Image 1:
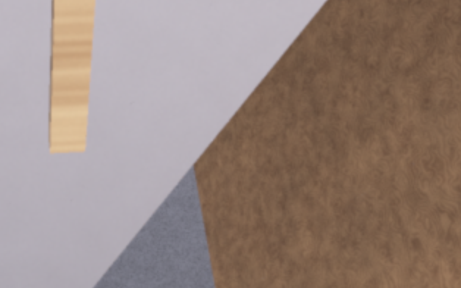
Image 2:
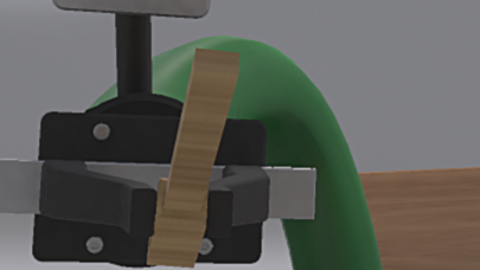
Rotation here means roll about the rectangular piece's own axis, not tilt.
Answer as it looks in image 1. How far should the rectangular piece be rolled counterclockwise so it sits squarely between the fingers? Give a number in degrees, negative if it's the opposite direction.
-4
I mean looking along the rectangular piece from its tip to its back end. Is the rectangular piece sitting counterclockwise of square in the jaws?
no
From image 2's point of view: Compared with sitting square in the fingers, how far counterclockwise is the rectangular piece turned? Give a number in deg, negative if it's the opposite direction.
-4
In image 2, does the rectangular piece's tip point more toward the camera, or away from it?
toward
